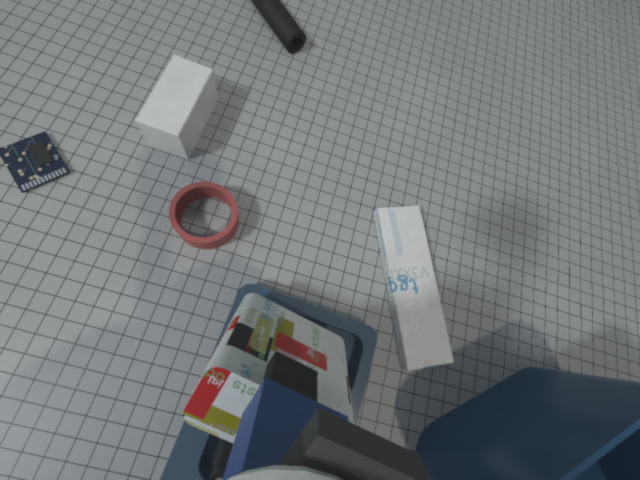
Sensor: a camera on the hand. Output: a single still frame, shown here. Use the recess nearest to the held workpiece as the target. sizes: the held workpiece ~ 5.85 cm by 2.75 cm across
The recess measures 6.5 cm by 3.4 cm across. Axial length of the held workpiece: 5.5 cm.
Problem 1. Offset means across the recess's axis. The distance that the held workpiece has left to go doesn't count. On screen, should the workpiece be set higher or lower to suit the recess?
lower

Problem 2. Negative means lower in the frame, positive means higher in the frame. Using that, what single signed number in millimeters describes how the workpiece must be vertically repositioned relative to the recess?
-7.5 mm

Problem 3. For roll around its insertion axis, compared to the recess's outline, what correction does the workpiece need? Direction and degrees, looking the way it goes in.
Counterclockwise 8°

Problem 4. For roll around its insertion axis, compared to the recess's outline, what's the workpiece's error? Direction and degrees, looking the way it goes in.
Clockwise 8°

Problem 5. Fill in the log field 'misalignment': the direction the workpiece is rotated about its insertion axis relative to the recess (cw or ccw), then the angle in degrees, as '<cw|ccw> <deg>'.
cw 8

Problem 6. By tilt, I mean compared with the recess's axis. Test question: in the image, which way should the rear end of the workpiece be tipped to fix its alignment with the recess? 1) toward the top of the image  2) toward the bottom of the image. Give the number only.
1

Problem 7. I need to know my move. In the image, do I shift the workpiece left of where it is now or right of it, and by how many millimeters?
Right of it, 11.4 mm

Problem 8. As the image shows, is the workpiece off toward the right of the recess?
No

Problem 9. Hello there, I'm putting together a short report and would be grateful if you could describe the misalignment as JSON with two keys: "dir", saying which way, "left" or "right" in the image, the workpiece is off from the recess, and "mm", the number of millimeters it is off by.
{"dir": "left", "mm": 11.4}

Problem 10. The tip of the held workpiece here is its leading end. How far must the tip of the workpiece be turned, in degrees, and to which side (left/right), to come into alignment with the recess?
10 degrees, left
